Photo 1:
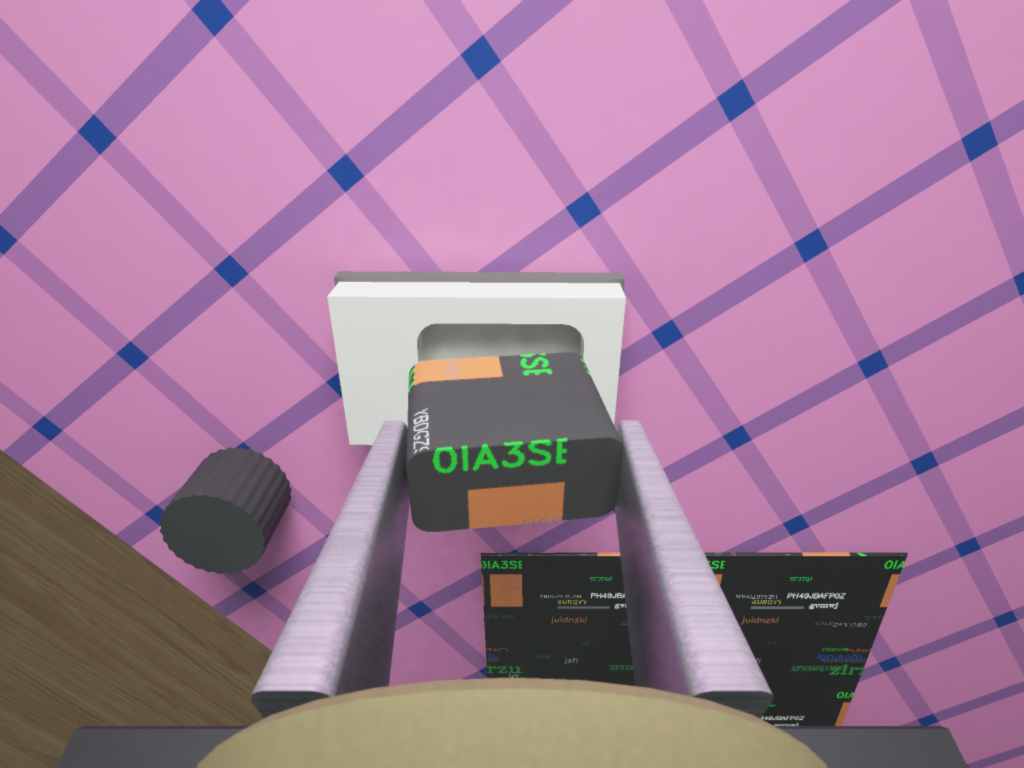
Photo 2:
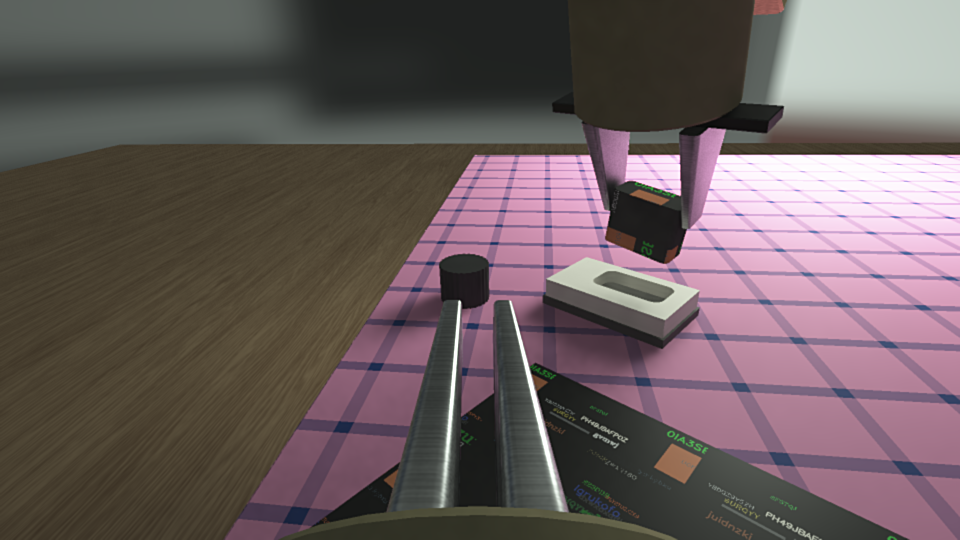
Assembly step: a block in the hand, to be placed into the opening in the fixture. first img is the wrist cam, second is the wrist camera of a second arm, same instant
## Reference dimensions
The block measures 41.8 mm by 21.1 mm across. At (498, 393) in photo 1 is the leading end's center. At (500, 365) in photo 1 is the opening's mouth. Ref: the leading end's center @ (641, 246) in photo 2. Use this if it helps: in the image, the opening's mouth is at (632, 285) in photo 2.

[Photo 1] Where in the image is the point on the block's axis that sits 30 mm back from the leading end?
(514, 474)

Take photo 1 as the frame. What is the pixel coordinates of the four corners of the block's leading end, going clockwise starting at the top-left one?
(407, 361), (585, 350), (580, 423), (414, 435)

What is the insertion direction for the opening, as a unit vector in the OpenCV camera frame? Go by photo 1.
[0.02, -0.47, 0.88]

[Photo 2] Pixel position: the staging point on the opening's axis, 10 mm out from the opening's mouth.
(634, 270)

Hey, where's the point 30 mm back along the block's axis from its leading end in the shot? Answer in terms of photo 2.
(652, 200)

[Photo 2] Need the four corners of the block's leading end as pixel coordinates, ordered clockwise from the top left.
(602, 239), (619, 228), (681, 253), (665, 265)

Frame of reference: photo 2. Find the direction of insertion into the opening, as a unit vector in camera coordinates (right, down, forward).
[0.02, 0.91, 0.41]

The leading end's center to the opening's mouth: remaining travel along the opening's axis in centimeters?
2.49 cm

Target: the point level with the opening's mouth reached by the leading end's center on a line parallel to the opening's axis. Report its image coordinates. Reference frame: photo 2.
(636, 283)

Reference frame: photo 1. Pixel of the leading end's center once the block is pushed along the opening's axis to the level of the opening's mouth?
(501, 350)

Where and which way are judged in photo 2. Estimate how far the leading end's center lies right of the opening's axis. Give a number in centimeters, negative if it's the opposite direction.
+0.23

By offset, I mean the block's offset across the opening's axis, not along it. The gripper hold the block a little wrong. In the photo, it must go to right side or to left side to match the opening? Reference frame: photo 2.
Left side

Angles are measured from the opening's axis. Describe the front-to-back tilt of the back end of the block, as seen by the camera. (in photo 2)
Leaning toward the camera

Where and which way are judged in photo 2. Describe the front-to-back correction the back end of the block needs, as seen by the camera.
Leaning away from the camera

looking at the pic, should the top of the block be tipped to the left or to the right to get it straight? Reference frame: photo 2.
left

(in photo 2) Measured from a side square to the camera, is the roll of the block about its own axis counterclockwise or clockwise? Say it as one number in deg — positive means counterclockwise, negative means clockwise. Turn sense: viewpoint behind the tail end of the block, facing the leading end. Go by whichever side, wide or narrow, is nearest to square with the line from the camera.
-22

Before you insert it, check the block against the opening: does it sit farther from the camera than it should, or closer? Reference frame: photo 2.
Farther

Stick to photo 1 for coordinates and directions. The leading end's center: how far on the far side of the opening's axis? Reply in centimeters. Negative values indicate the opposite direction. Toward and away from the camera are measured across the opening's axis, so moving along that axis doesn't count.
-0.48

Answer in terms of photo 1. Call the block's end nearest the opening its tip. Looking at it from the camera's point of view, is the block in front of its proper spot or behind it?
front
